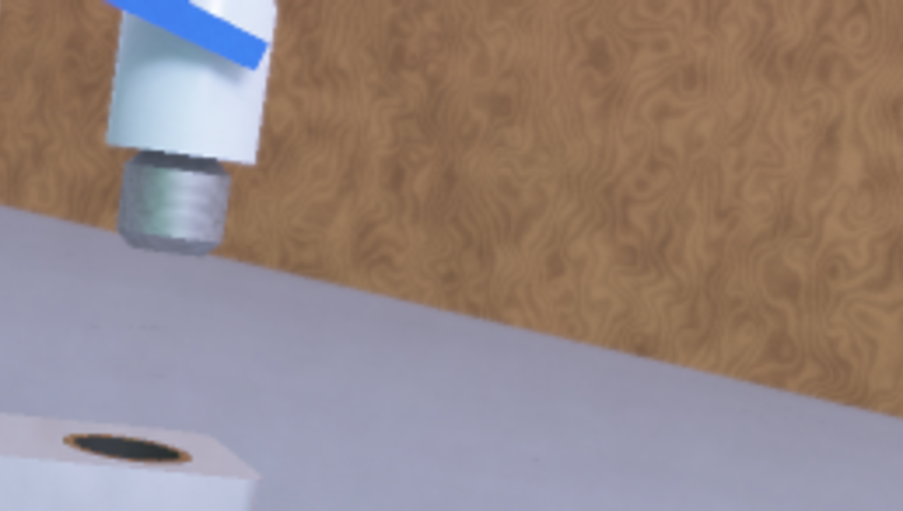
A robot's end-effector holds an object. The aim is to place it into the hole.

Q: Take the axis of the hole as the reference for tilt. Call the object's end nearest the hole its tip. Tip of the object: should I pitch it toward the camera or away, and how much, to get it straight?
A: Away, 4.9°

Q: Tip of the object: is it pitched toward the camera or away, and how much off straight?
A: Toward, 4.9°

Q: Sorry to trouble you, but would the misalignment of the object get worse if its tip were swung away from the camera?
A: No

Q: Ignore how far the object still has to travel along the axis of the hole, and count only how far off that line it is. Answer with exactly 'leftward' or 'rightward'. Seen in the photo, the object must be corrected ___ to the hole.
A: leftward

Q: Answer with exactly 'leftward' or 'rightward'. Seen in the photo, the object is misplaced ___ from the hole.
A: rightward
